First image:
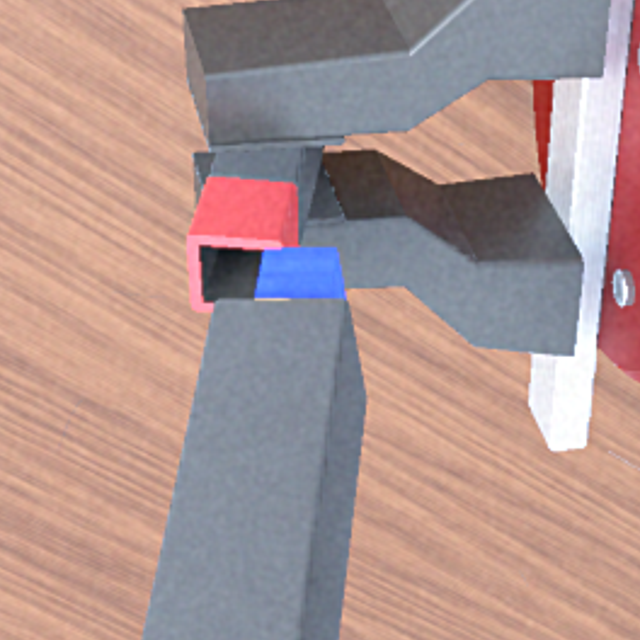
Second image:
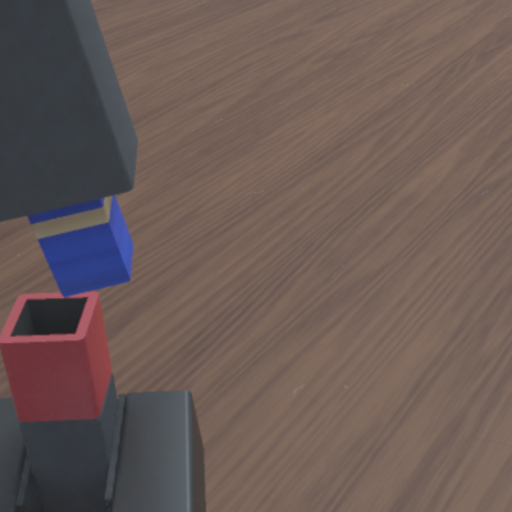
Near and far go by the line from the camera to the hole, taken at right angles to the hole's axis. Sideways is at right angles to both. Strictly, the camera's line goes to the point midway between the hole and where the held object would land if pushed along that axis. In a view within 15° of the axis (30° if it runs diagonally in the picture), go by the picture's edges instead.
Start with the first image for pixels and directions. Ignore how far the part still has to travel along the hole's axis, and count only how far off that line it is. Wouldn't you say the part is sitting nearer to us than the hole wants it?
Yes
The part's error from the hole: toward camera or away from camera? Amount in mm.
Toward camera, 11 mm.
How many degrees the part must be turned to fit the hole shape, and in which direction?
6° clockwise
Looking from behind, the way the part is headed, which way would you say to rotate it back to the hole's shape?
Clockwise.
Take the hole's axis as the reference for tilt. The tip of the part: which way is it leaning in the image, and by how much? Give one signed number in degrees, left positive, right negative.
3°
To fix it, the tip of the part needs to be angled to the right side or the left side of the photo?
It needs to be angled to the right side.
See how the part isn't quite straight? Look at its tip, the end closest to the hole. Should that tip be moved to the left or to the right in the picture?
Right
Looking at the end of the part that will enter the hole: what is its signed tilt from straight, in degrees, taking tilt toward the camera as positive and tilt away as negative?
10°
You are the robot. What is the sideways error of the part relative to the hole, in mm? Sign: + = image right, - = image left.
+7 mm
